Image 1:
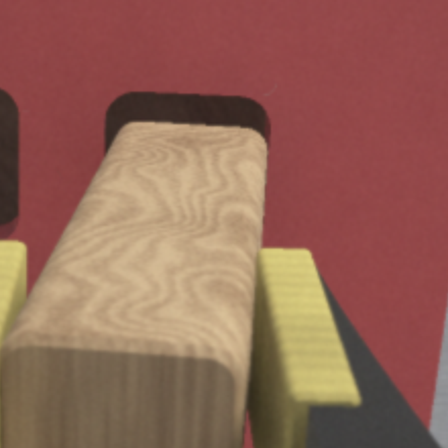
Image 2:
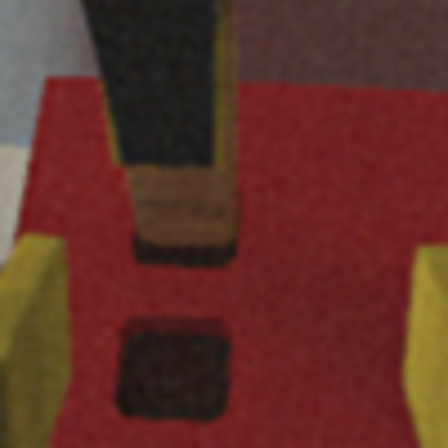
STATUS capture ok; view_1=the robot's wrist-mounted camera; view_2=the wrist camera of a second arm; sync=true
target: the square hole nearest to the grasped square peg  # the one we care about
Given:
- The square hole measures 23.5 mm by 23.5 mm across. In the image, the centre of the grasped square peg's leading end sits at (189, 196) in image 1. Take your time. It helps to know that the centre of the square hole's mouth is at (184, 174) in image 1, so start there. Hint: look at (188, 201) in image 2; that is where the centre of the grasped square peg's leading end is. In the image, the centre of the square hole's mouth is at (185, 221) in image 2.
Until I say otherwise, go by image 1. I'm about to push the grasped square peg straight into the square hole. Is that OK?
No. Tilt the grasped square peg's back end 6° to the right, pivoting on its tip. Then guide it straight in.
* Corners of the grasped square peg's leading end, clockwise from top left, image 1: (121, 124), (263, 133), (254, 266), (119, 257)
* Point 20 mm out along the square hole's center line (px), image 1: (188, 220)
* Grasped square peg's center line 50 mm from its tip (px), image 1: (147, 347)
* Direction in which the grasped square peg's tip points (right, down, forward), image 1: [0.08, -0.37, 0.93]
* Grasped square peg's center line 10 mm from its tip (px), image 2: (186, 179)
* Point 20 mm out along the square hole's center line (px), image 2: (181, 168)
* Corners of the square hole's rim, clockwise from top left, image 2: (137, 175), (241, 179), (236, 270), (127, 265)
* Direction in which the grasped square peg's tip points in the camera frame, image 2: [-0.03, 0.40, 0.92]
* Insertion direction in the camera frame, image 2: [-0.04, 0.49, 0.87]
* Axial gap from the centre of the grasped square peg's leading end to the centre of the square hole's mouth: 7.2 mm
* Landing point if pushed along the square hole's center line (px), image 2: (190, 219)
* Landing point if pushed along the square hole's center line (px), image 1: (187, 181)

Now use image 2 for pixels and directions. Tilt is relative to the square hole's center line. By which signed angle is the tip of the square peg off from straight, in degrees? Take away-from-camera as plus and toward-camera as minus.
+6°
